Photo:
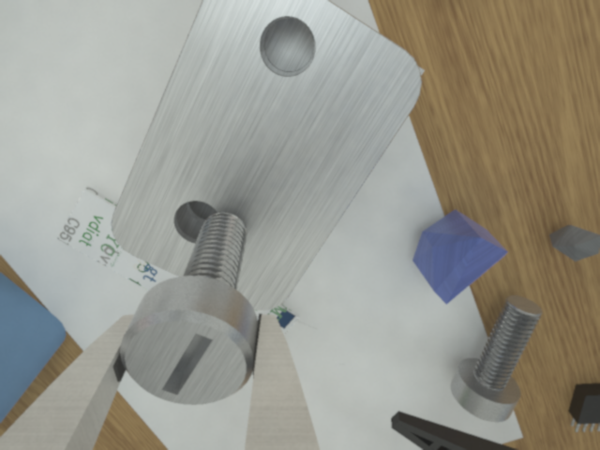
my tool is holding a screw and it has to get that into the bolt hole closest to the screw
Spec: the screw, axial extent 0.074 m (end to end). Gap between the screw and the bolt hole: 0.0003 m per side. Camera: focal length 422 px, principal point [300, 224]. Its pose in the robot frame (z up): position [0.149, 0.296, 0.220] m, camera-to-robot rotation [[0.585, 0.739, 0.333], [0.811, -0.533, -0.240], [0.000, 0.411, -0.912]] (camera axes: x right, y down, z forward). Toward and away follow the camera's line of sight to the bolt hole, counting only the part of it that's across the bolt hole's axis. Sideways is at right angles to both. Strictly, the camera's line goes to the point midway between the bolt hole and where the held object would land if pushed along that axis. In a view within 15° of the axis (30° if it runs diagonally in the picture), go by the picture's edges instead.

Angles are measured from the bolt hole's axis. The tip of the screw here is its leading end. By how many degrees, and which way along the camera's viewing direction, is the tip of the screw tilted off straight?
5° toward the camera
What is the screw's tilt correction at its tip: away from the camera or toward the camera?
The tip needs 5° away from the camera.
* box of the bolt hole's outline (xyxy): [173, 200, 221, 243]
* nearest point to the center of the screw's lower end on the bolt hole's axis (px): [196, 224]
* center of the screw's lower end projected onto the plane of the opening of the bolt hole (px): [225, 229]
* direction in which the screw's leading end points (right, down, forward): [-0.01, -0.50, 0.86]
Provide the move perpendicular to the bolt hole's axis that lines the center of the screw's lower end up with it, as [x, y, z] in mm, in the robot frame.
[-9.6, -7.8, 0.0]
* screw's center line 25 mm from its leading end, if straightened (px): [214, 259]
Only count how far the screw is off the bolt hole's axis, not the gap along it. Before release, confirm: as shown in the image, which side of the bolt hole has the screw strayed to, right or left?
Right
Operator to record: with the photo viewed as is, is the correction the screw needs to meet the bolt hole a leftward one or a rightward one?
Leftward
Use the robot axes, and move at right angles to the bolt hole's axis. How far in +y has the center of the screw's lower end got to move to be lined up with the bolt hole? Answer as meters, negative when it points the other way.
-0.0078
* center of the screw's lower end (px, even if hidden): [224, 231]
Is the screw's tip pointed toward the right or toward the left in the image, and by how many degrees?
Toward the left, 3°
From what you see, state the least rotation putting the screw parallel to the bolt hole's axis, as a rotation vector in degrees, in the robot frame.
[-3, -5, 0]
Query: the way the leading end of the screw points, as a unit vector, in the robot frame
[-0.09, 0.06, -0.99]
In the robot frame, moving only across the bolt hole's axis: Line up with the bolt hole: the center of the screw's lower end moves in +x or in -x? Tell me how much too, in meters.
-x, 0.0096 m
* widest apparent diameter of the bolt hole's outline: 48 px
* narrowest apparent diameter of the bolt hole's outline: 42 px
